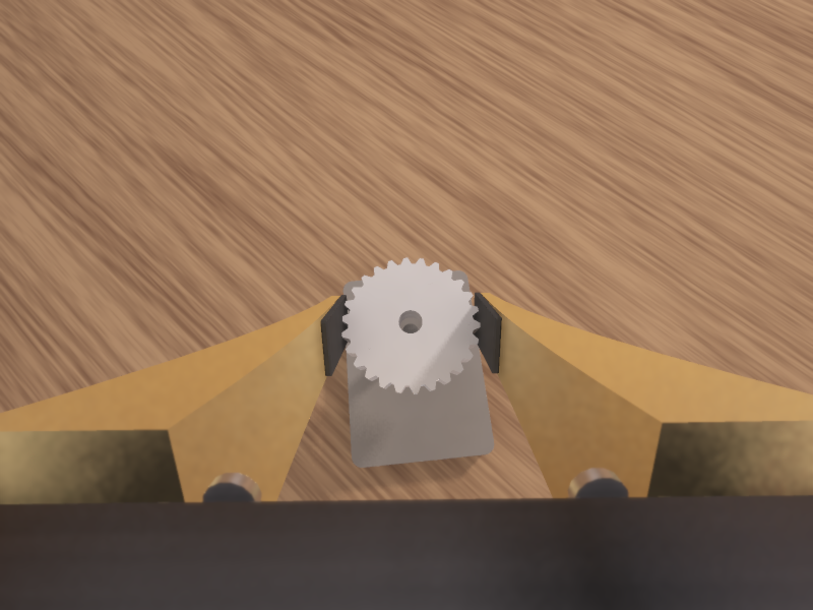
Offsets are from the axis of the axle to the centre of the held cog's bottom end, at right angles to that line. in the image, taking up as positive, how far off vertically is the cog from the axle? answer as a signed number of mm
-1 mm
